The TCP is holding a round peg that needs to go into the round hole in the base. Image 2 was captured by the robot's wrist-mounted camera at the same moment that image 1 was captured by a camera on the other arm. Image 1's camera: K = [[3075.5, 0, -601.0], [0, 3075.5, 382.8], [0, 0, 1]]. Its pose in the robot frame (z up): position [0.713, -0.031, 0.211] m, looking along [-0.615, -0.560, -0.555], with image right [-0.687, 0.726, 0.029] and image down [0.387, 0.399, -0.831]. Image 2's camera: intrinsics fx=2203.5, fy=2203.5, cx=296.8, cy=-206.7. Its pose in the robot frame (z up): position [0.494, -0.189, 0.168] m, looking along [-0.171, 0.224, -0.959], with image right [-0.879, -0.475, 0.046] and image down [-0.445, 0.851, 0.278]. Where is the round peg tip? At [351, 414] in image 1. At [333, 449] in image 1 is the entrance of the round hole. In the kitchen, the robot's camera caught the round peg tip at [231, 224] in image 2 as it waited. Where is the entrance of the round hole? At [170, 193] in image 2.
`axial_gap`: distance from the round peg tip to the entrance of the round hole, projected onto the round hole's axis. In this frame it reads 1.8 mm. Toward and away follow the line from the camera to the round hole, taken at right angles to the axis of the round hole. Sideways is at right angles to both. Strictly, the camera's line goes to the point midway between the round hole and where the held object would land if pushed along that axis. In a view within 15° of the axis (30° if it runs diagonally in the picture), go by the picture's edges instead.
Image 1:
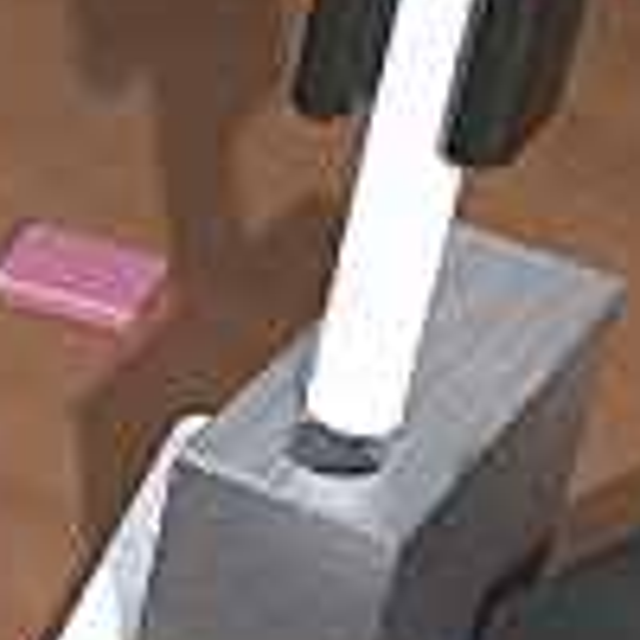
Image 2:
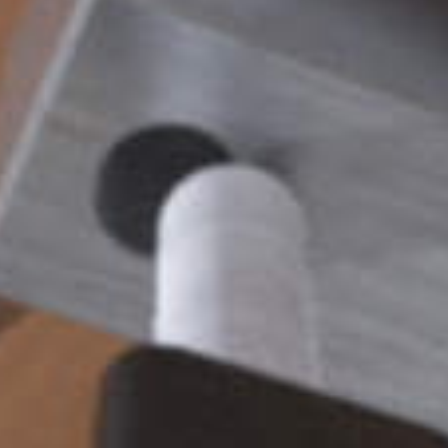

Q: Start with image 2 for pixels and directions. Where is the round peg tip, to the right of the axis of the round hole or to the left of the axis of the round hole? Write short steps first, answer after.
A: Tip at [231, 224], round hole at [170, 193]
Gap along the axis ≈ 1.8 mm
Pushed straight in, it lands at [231, 211]
Its miss has a component of 60.7 px to the right
Scale that way ≈ 15.72 px/mm
Offset = 60.7 / 15.72 = 3.9 mm
Answer: right

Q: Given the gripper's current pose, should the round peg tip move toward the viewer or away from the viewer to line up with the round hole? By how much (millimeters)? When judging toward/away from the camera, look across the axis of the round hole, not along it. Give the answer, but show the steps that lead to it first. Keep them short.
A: Image 2: tip at [231, 224], round hole at [170, 193]
Image 1: tip at [351, 414], round hole at [333, 449]
Let g be the gap along the axis, d the offset away from image 2's camera, and s the offset to the right in image 2
s ≈ 3.9 mm
In image 2 it looks 1.9 mm out along the axis: 0.44 g + 0.9 d - 0.03 s = 1.9
In image 1 it looks 3.7 mm out along the axis: 0.84 g + 0.06 d + 0.54 s = 3.7
Solving: g = 1.8 mm, d = 1.4 mm
Answer: 1.4 mm toward

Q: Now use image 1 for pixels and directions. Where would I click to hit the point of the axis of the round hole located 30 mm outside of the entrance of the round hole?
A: [396, 185]

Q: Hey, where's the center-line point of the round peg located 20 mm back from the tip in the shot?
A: [393, 242]

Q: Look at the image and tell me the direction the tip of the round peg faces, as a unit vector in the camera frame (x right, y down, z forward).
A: [-0.03, 0.83, 0.56]

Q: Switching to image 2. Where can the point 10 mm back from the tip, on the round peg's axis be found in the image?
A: [234, 303]

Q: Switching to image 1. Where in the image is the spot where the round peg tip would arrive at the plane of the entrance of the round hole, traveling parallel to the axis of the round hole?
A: [347, 430]

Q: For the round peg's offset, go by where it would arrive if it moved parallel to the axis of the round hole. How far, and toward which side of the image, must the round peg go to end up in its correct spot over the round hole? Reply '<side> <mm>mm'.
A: left 0.9mm

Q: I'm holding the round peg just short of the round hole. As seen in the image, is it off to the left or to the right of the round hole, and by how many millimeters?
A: To the right, 0.9 mm
